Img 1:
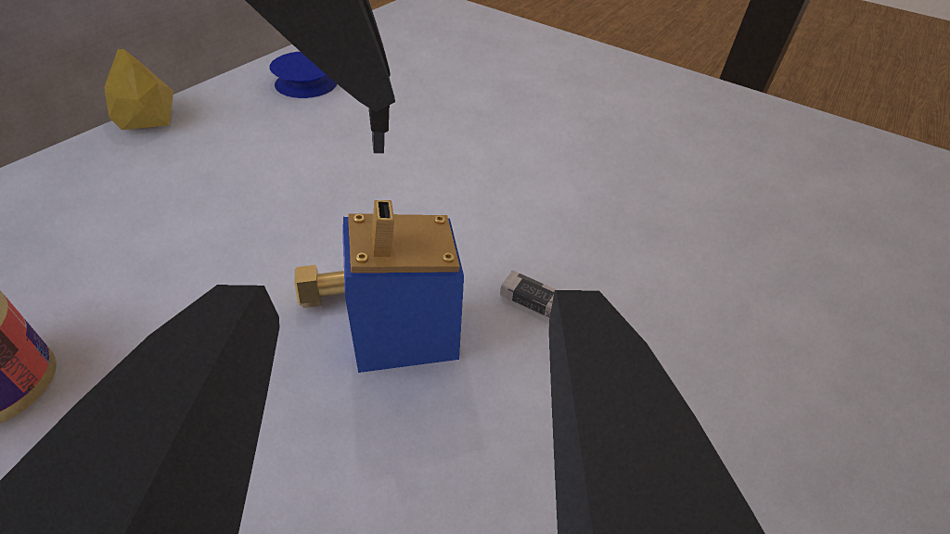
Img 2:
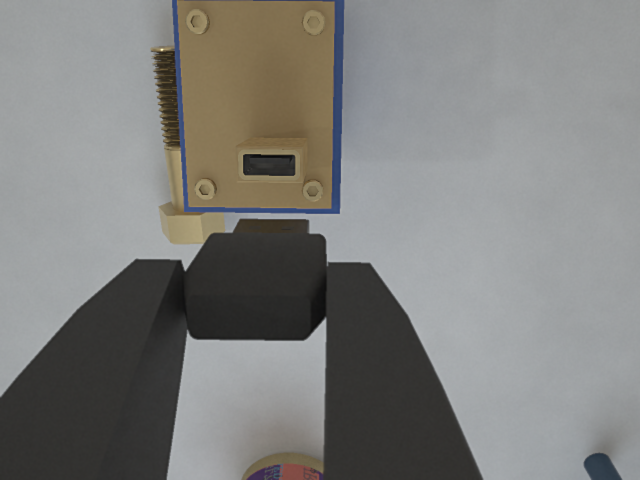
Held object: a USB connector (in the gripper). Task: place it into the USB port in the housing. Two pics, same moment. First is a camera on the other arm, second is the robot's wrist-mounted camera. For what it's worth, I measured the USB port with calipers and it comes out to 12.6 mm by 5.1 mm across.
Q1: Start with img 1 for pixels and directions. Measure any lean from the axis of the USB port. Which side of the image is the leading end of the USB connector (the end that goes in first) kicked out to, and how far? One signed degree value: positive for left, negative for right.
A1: -2°

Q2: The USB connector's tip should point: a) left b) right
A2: a

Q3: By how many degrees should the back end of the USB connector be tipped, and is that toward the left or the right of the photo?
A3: 2°, toward the right.

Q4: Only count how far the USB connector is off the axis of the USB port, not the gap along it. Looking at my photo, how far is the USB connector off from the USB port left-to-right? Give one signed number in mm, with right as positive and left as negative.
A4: -5.2 mm

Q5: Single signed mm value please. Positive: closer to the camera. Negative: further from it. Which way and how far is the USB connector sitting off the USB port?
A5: 6.0

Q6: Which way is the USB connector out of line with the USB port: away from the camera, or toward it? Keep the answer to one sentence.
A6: It is out of line toward the camera.
